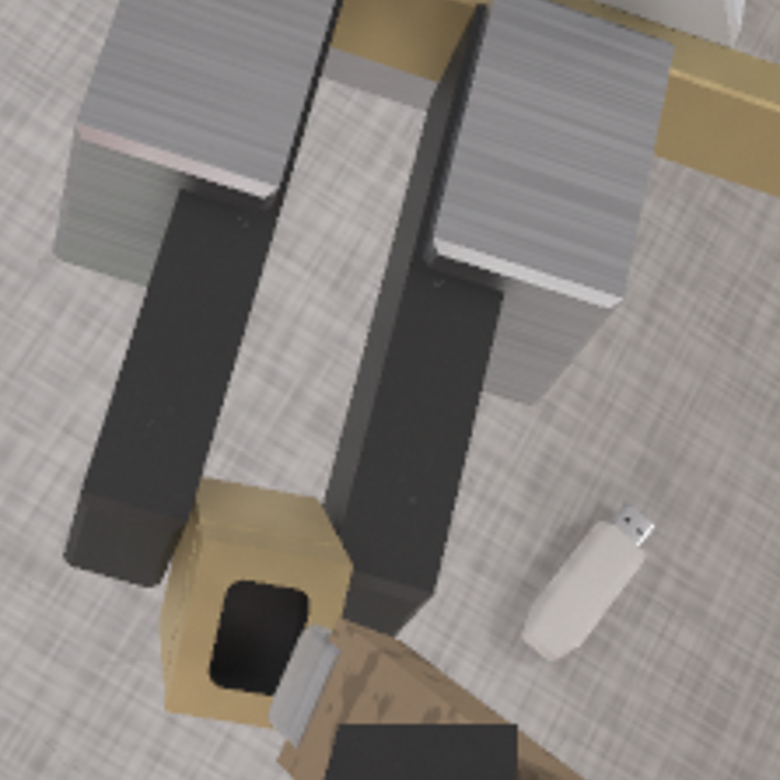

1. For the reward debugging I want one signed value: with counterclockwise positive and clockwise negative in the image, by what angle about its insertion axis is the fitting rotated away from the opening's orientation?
-12°
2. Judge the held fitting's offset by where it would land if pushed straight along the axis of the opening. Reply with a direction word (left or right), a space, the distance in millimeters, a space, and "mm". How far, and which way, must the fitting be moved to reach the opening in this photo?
left 3.2 mm
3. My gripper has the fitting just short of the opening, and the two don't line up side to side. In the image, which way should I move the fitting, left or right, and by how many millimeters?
Left, 3.2 mm
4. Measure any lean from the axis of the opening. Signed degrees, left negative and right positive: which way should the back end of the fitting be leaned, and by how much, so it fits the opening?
-12°
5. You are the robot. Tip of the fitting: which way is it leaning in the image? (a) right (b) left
b
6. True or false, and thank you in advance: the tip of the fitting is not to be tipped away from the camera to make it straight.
False
